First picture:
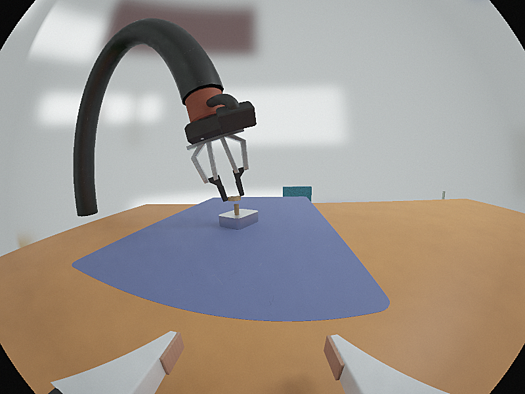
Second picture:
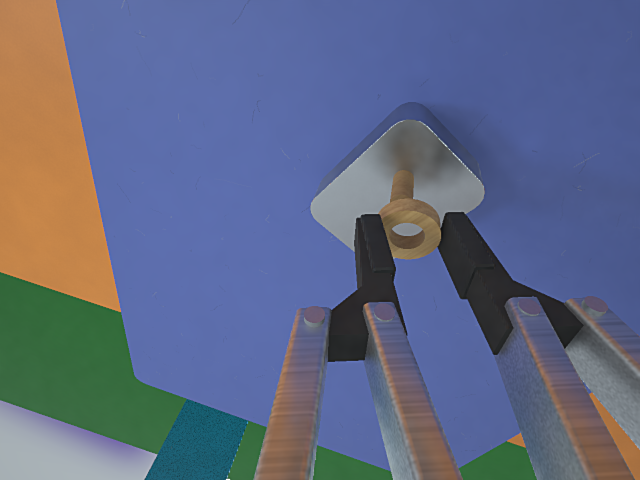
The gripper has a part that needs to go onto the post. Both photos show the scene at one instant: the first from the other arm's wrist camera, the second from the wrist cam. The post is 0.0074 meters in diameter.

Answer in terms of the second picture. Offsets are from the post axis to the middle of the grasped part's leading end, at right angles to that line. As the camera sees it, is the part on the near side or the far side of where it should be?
the far side
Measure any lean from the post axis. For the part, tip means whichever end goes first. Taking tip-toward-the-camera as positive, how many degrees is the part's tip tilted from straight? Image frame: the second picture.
4 degrees
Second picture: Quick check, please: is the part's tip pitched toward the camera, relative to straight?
Yes
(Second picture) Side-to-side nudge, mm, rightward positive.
-2.4 mm
